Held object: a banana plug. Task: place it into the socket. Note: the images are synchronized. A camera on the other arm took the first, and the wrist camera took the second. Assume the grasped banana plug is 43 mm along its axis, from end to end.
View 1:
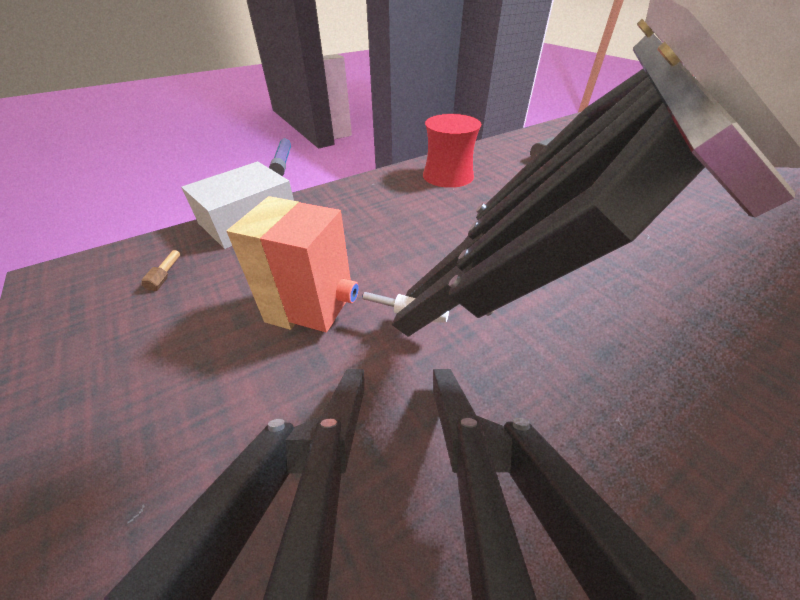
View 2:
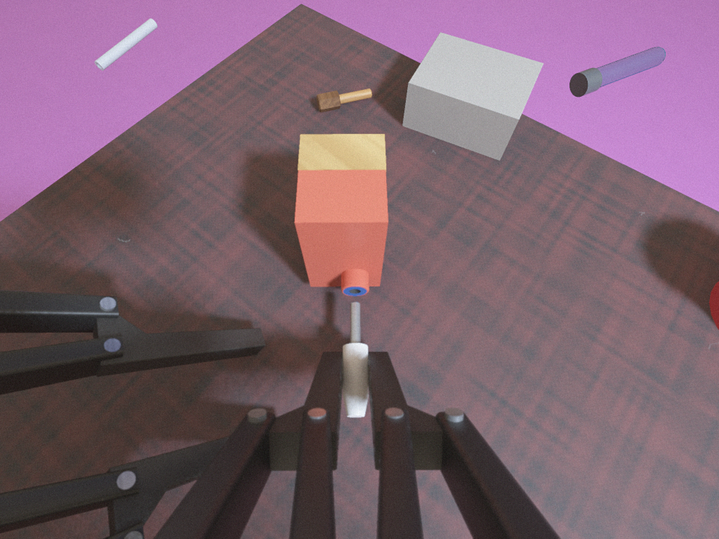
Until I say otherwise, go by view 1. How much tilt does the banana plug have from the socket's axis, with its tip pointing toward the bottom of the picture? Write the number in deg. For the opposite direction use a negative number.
0
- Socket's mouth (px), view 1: (354, 292)
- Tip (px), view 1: (363, 295)
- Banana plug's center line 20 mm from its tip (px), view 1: (400, 304)
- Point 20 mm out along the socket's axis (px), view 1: (391, 301)
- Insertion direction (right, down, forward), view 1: [-0.94, -0.23, 0.24]
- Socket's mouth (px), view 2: (355, 291)
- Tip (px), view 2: (355, 302)
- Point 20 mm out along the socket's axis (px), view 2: (355, 339)
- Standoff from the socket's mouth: 4.8 mm
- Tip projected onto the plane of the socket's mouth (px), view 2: (355, 291)
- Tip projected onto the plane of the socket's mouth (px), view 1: (354, 293)
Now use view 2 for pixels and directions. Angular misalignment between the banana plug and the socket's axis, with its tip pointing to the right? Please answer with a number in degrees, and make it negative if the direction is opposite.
0
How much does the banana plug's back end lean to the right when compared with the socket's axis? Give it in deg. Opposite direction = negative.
0
